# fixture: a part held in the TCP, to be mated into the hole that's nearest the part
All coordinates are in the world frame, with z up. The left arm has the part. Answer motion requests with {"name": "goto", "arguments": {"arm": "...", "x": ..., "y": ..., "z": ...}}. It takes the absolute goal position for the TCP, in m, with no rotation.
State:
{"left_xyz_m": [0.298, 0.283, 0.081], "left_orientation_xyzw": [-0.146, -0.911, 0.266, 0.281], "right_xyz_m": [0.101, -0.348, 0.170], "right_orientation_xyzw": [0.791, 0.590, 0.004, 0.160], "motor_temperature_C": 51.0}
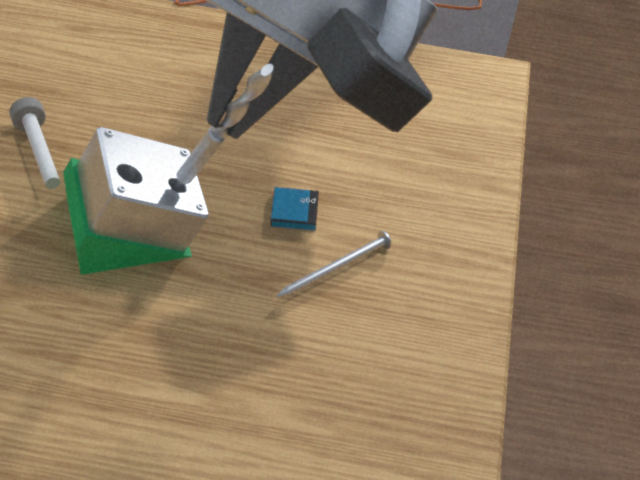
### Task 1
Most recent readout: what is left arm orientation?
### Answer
[-0.146, -0.911, 0.266, 0.281]
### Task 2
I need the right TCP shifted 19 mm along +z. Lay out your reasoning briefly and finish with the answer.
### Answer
Now at [0.101, -0.348, 0.170]
Move by [0.000, 0.000, 0.019]
x: 0.101 + 0.000 = 0.101
y: -0.348 + 0.000 = -0.348
z: 0.170 + 0.019 = 0.189
Final answer: {"name": "goto", "arguments": {"arm": "right", "x": 0.101, "y": -0.348, "z": 0.189}}
